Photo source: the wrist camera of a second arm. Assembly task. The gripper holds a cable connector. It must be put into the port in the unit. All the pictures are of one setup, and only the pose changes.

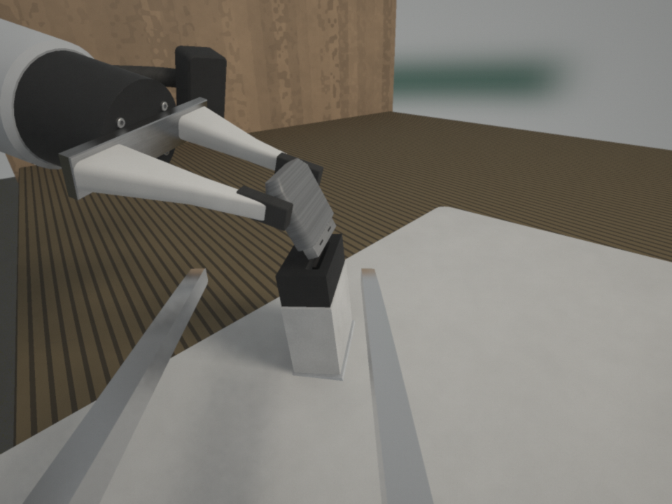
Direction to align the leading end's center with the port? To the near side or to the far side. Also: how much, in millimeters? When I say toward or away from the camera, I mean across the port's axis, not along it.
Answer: far side, 0.7 mm
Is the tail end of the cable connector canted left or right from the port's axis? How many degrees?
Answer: left, 20°
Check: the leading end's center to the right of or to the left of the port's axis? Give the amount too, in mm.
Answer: right, 3.4 mm
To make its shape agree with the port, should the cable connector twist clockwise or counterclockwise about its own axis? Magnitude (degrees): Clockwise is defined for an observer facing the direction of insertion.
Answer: counterclockwise, 8°
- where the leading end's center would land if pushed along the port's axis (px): (324, 254)

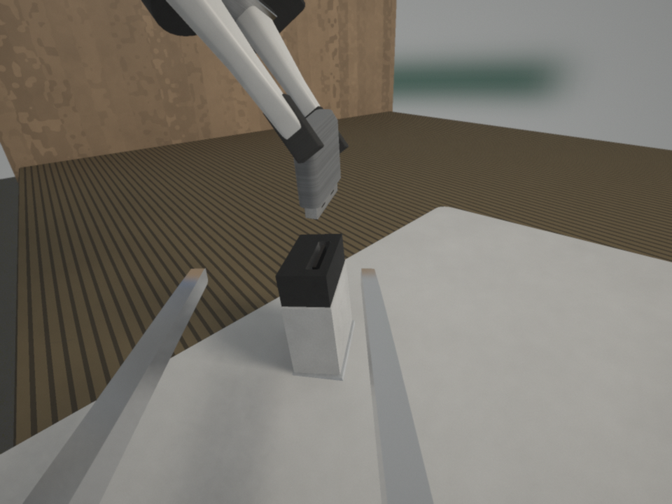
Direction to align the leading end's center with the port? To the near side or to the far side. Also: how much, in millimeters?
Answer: near side, 2.3 mm
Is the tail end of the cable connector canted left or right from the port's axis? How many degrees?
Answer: right, 2°
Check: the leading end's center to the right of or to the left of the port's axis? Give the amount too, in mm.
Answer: right, 5.8 mm
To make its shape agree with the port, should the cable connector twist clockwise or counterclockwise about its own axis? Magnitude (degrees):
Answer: counterclockwise, 9°
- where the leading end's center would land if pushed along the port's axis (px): (328, 251)

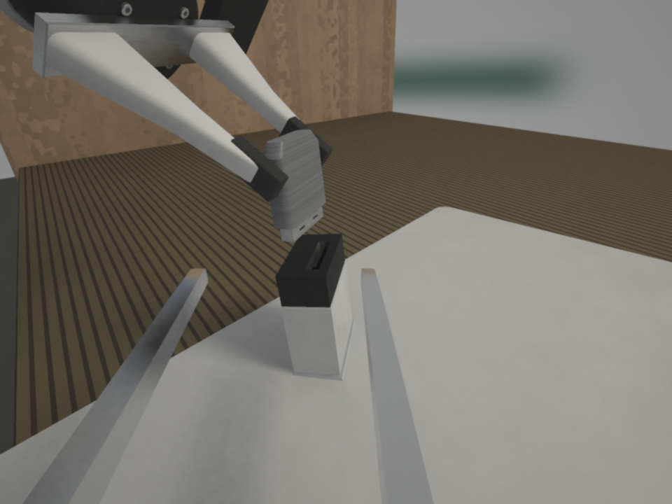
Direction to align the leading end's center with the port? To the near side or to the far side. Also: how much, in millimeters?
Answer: far side, 15.6 mm
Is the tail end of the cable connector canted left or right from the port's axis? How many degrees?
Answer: 0°
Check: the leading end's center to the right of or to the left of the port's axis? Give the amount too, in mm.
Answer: left, 6.0 mm
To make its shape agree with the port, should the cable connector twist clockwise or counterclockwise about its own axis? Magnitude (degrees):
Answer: counterclockwise, 13°
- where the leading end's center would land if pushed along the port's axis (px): (310, 268)

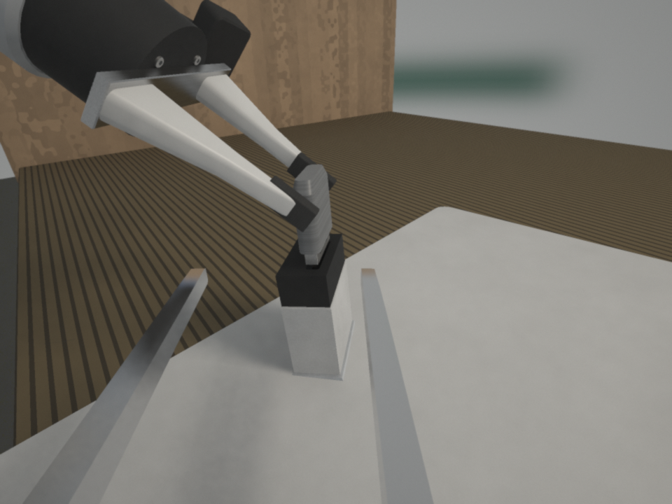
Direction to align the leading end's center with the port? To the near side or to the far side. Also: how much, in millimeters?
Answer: 0.0 mm
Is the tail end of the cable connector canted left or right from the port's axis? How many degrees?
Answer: right, 1°
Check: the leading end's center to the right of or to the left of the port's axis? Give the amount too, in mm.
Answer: 0.0 mm
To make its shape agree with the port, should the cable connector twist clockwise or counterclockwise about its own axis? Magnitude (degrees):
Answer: 0°
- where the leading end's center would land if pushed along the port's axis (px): (319, 254)

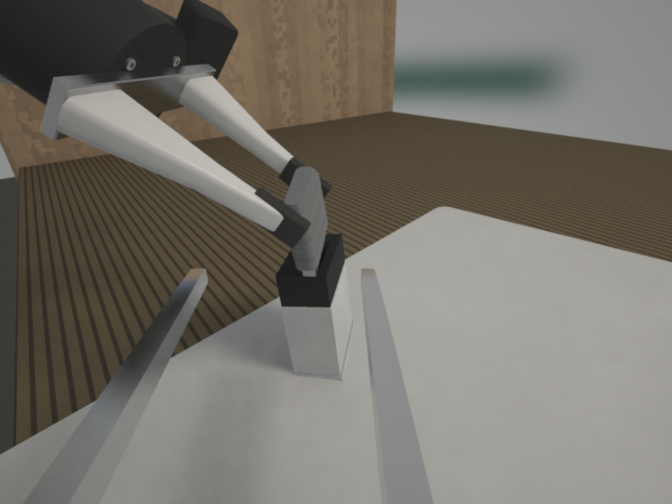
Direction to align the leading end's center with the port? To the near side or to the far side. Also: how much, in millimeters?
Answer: far side, 8.7 mm
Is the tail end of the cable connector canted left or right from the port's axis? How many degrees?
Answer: left, 3°
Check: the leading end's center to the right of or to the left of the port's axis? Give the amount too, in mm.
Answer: left, 2.0 mm
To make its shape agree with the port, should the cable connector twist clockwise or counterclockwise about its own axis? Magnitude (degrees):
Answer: 0°
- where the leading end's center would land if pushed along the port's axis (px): (316, 261)

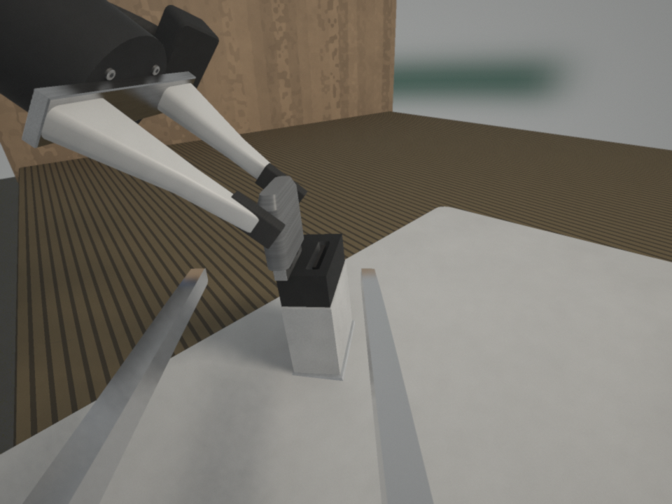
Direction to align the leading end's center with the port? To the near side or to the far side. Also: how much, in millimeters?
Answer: far side, 7.3 mm
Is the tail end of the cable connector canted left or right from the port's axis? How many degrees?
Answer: right, 1°
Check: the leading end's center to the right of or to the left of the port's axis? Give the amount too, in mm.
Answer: left, 17.5 mm
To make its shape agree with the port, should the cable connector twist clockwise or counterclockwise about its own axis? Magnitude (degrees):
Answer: clockwise, 1°
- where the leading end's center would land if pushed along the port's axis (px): (289, 265)

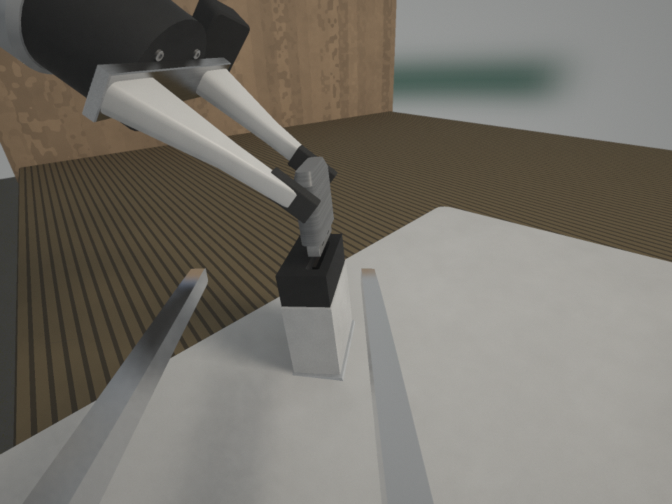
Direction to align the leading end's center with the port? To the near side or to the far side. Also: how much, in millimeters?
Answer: near side, 2.5 mm
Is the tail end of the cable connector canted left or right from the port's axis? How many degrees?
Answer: 0°
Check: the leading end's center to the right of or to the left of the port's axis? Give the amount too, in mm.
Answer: right, 1.8 mm
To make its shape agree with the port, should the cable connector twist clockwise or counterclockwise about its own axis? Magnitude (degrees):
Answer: 0°
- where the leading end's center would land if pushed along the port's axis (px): (321, 251)

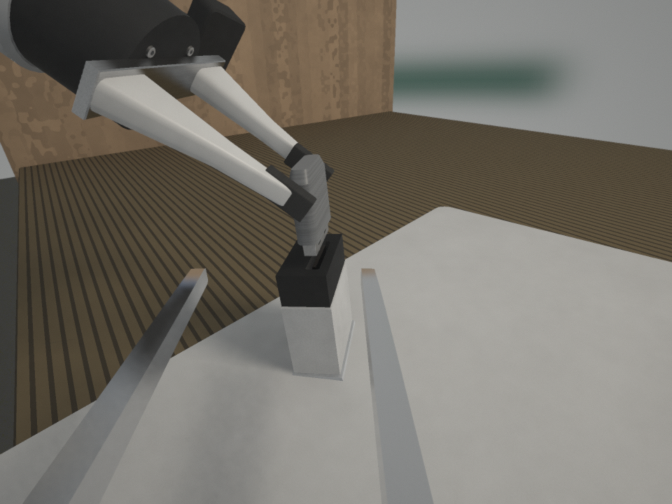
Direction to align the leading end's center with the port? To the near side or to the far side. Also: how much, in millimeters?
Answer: 0.0 mm
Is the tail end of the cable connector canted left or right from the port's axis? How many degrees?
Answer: 0°
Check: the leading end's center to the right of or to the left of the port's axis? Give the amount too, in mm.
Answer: 0.0 mm
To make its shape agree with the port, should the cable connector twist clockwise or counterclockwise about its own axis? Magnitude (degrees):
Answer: 0°
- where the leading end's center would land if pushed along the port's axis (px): (318, 254)
